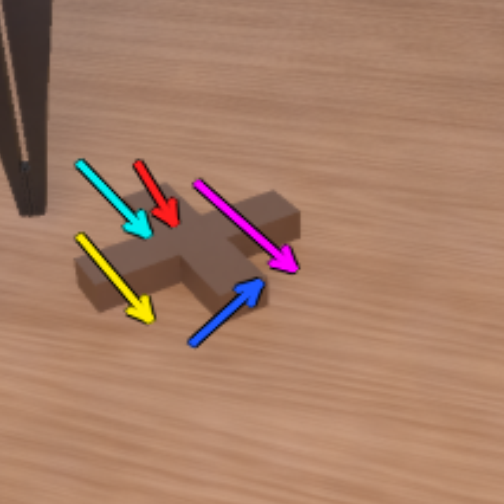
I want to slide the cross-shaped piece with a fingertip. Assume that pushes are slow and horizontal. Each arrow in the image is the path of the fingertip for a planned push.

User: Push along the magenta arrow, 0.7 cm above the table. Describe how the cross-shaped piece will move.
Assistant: It slides, and turns clockwise by about 50° (seen from above).
